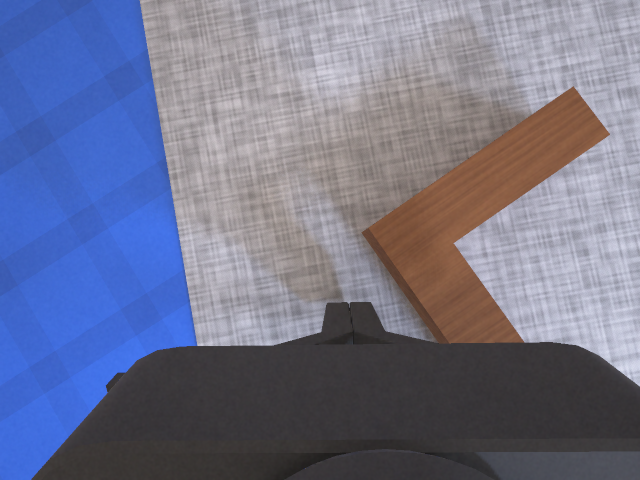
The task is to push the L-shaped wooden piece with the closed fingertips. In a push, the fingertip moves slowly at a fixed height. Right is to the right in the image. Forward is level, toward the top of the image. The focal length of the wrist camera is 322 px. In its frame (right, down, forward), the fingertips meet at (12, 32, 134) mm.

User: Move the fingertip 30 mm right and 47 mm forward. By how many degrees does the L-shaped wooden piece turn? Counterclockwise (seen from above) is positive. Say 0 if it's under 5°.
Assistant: -26
